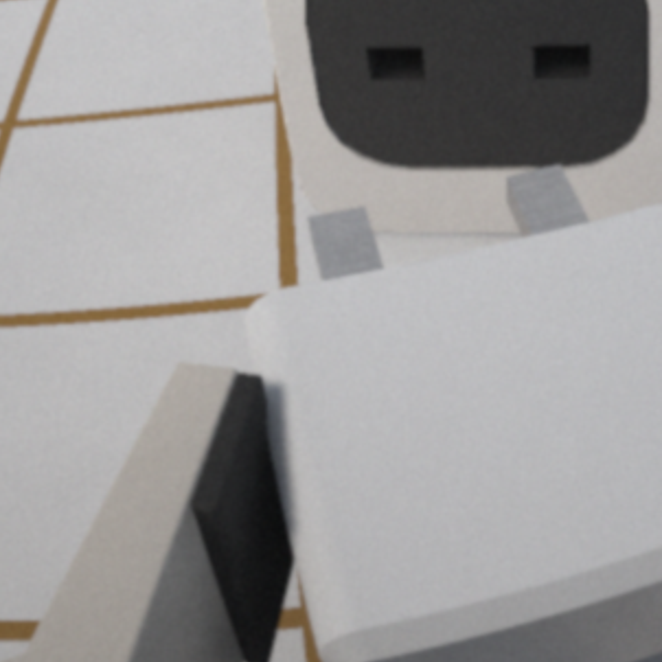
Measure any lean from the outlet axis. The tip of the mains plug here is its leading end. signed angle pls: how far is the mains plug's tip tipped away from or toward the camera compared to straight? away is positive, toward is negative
-3°

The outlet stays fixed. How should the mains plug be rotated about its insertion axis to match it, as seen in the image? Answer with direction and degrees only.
counterclockwise 2 degrees

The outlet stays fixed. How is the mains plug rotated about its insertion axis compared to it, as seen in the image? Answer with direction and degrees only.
clockwise 2 degrees

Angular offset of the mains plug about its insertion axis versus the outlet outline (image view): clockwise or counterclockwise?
clockwise

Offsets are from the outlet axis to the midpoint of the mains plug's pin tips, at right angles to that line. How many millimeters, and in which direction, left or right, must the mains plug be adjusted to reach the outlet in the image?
2.5 mm, right

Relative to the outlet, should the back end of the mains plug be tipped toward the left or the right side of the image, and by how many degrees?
Toward the left side, 21 degrees

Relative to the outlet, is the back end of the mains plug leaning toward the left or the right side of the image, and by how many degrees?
Toward the right side, 21 degrees
